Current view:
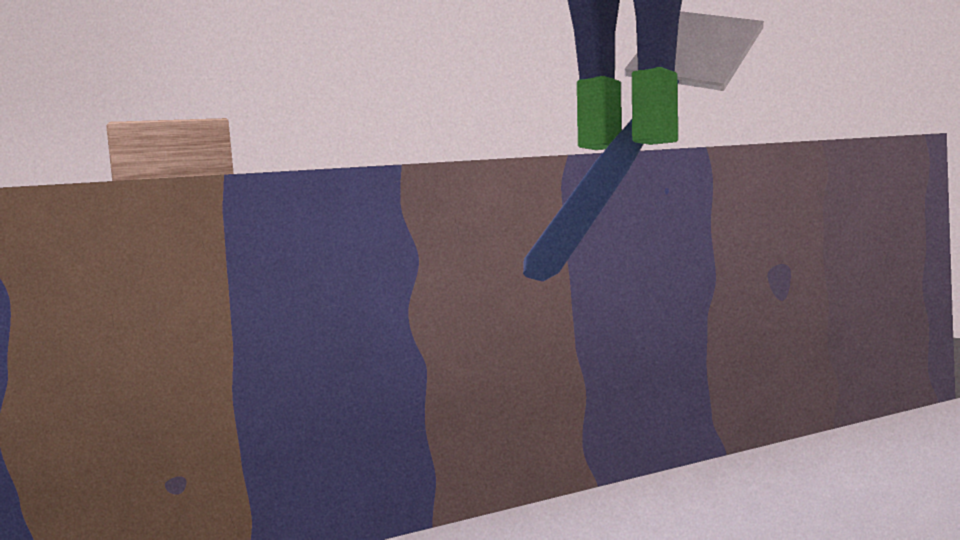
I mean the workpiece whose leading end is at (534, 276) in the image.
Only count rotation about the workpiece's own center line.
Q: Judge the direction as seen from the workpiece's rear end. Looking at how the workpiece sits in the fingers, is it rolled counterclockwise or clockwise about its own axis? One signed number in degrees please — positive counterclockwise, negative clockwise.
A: 17.9

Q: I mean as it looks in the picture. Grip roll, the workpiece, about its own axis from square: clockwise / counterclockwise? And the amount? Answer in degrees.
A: Clockwise, 17.9°
